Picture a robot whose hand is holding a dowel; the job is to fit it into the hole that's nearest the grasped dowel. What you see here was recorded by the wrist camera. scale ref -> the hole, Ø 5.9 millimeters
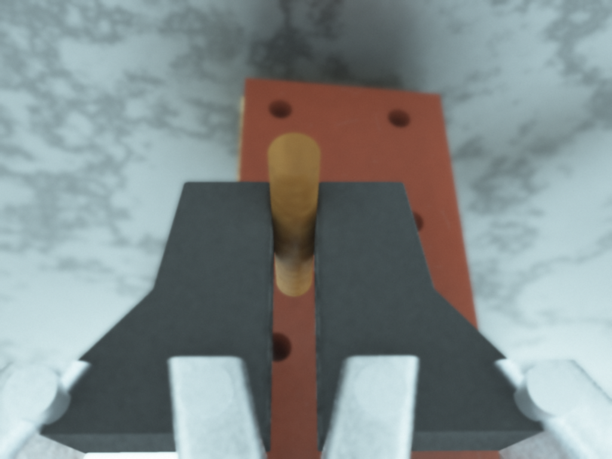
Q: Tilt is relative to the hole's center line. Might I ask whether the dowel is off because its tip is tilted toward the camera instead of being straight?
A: No
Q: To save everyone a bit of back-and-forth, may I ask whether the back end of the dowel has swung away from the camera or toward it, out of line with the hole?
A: Toward
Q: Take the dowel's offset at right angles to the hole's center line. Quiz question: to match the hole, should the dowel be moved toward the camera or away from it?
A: Away from it
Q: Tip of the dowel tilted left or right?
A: Right
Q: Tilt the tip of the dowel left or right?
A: Left
